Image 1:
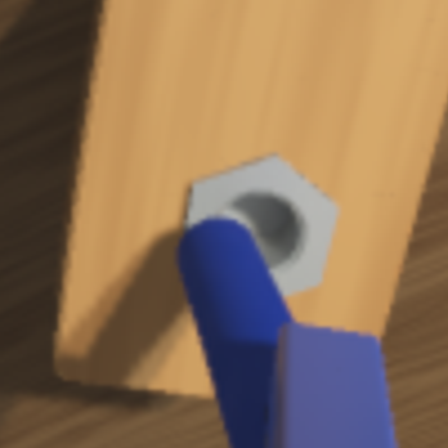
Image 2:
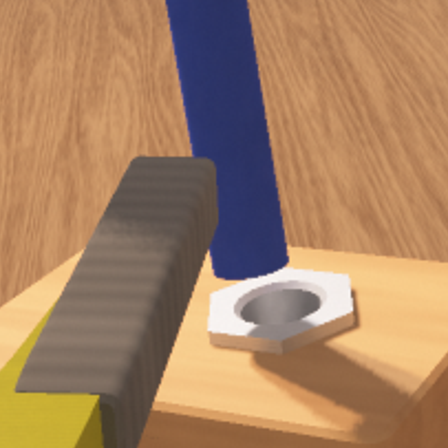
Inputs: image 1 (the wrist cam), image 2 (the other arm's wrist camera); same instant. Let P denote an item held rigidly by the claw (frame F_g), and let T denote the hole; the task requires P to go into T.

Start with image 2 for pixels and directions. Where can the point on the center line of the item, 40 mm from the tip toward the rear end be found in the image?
[213, 42]
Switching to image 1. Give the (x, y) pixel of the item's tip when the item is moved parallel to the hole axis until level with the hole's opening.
[215, 230]
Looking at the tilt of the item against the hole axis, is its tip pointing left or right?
Left
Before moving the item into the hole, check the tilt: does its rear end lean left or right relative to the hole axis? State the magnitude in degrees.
Right, 6°
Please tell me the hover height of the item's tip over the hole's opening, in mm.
11.0 mm
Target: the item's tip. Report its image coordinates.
[216, 254]
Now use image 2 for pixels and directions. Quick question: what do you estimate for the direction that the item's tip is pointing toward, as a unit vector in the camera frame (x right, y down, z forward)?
[0.12, 0.96, 0.25]
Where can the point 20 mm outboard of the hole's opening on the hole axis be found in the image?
[265, 201]
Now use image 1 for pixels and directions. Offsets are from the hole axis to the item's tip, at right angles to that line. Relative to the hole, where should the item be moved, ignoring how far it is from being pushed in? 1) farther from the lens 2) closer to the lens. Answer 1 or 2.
1
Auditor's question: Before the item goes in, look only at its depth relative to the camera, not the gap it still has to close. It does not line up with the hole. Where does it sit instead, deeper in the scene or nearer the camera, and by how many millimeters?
Nearer the camera, 2.1 mm
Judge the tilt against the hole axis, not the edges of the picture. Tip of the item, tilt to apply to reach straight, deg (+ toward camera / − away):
2°
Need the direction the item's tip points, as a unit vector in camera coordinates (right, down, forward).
[-0.21, -0.50, 0.84]
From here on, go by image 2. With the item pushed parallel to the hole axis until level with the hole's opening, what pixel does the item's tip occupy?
[260, 322]
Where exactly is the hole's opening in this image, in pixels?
[280, 302]
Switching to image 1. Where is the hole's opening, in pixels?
[258, 235]
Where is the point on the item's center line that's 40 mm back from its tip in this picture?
[256, 356]
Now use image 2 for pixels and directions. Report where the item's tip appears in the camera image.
[251, 266]
